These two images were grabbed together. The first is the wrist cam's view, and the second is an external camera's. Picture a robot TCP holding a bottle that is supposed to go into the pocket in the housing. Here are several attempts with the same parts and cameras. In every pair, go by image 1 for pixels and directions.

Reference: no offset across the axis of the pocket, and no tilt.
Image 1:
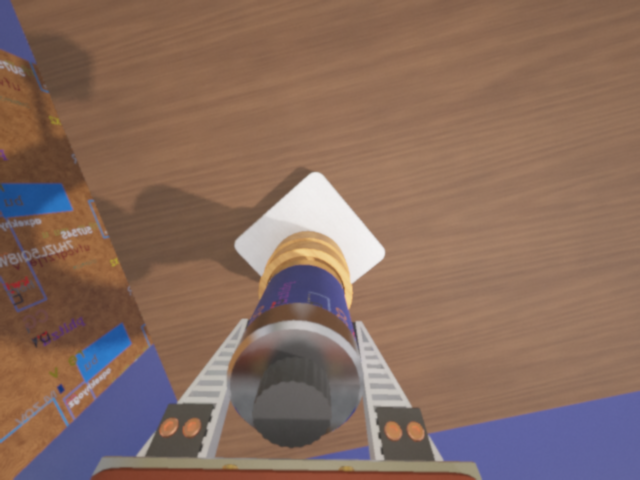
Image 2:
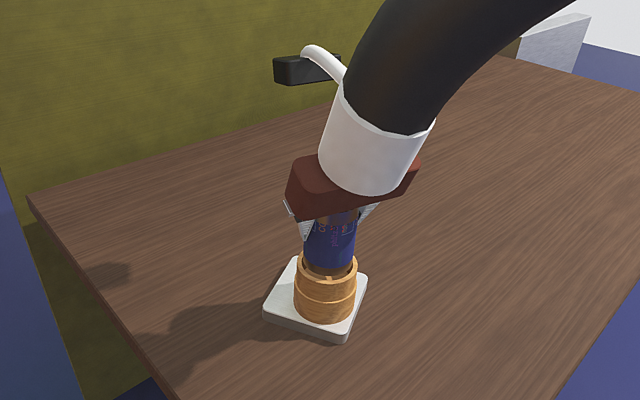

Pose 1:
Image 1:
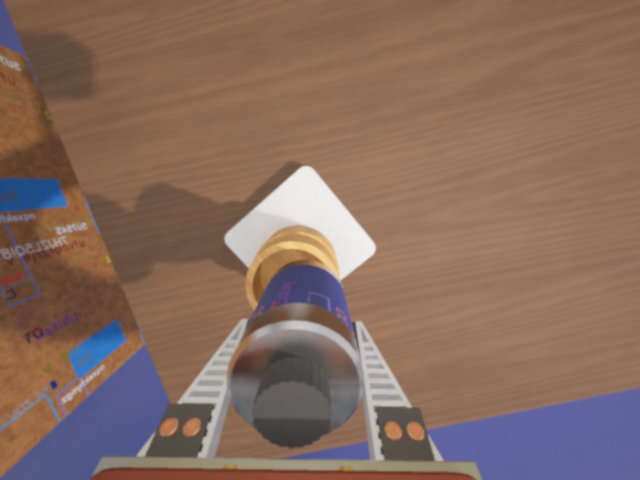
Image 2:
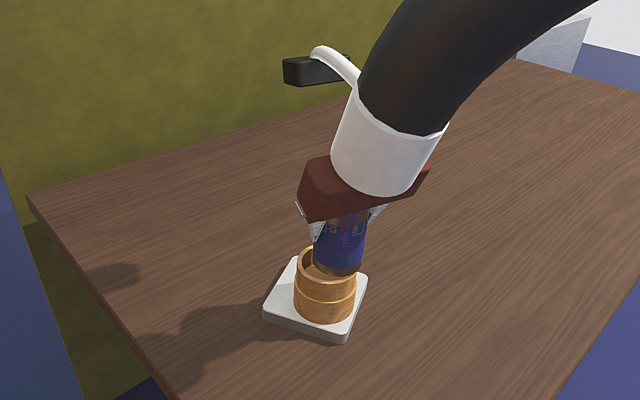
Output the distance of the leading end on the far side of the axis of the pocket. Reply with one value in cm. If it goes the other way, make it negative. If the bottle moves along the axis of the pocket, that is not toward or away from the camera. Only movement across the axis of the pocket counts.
0.34
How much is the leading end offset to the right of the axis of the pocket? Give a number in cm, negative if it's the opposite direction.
0.93
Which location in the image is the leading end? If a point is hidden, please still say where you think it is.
[305, 296]
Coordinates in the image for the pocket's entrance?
[292, 287]
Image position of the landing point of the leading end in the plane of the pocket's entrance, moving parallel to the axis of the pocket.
[305, 294]

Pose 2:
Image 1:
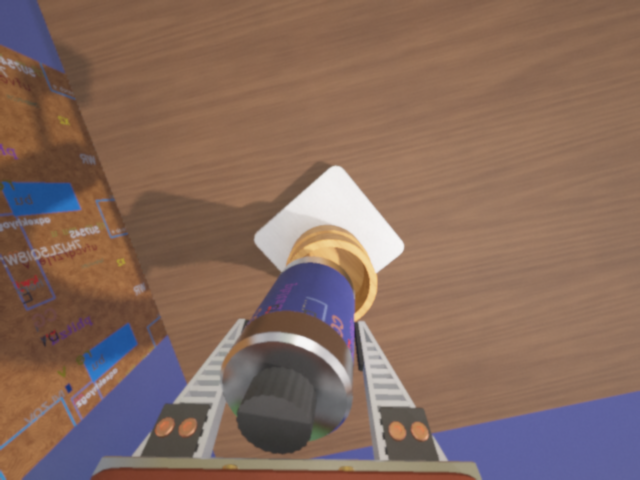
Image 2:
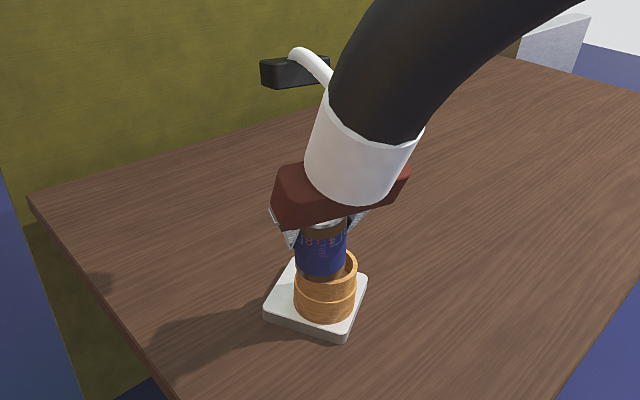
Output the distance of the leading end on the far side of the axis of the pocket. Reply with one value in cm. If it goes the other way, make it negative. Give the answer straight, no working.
0.21
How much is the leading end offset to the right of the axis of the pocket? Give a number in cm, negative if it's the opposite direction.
-1.04
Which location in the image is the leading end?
[315, 291]
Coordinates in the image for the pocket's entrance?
[330, 285]
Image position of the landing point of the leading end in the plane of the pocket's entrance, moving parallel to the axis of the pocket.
[315, 289]

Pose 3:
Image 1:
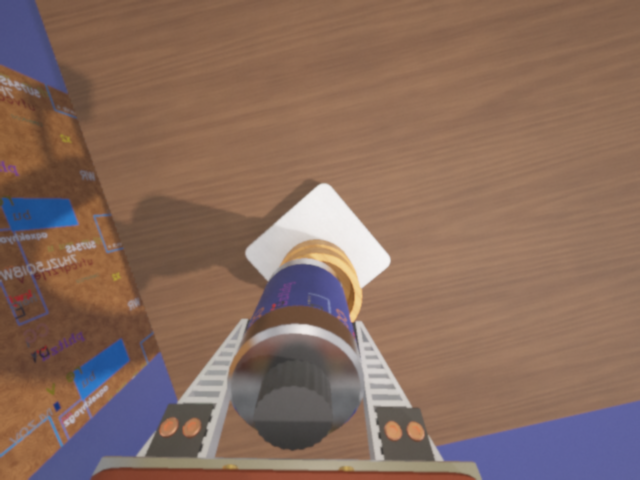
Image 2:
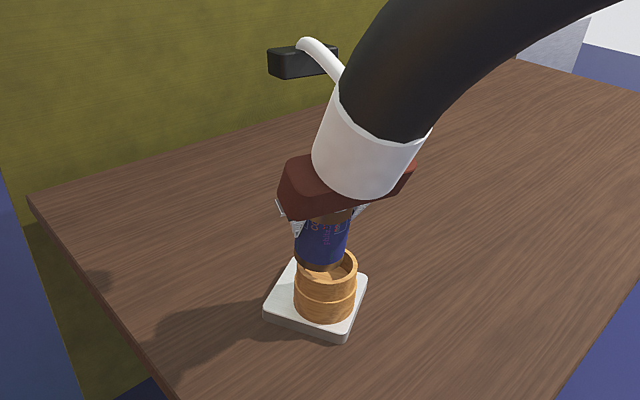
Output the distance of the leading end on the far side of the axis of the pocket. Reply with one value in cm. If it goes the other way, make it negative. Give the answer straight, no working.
-0.52
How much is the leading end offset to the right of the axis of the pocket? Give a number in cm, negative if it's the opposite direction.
-0.85
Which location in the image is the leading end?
[304, 294]
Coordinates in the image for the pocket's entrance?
[316, 297]
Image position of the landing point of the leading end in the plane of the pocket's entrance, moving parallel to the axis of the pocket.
[305, 290]

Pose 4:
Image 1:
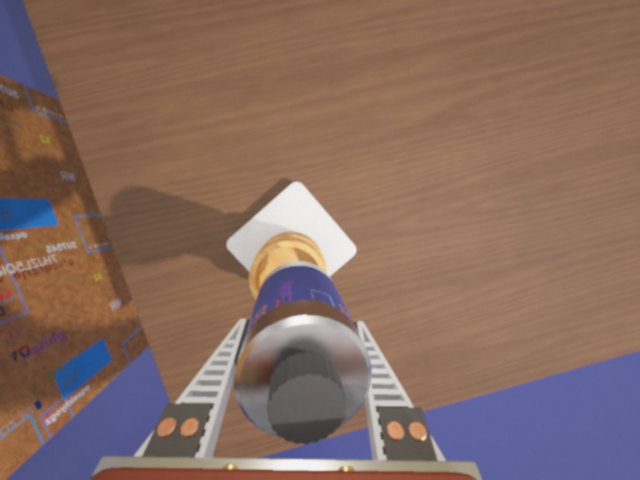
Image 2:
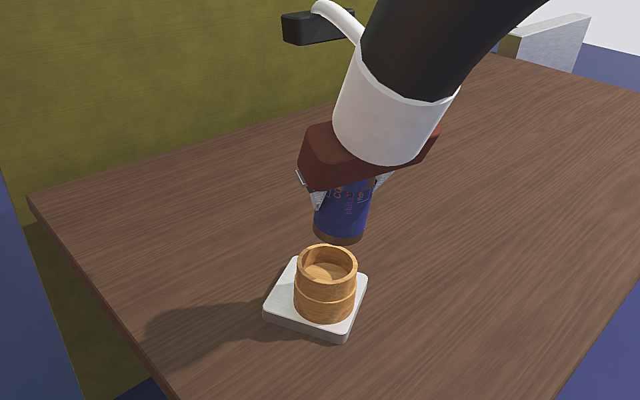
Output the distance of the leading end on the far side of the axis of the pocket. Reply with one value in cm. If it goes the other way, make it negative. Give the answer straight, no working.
0.04
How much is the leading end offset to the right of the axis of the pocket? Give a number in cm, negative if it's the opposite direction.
0.81
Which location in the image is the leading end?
[297, 297]
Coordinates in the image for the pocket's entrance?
[288, 279]
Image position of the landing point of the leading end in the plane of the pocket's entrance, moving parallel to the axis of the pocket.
[298, 280]

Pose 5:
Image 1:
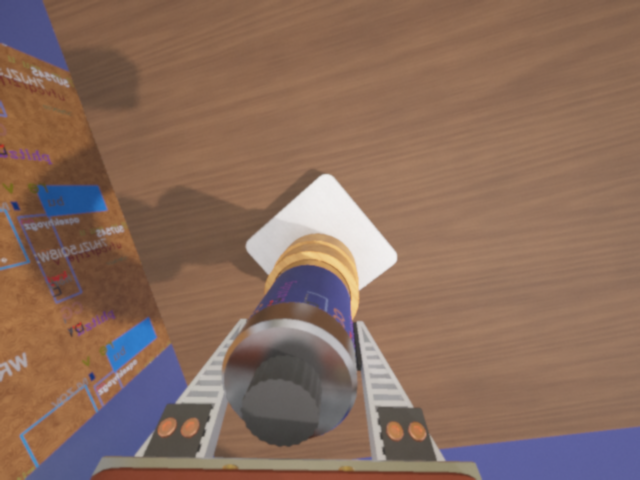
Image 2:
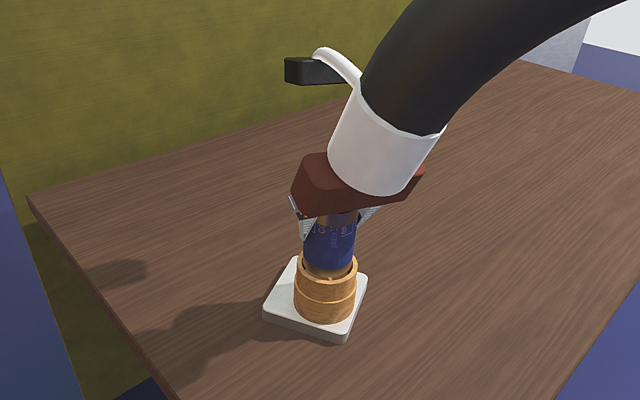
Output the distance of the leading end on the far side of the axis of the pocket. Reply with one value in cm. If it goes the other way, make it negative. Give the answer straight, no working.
-0.09
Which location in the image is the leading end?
[311, 296]
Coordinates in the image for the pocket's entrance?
[310, 297]
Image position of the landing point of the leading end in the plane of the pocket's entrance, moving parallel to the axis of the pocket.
[311, 296]
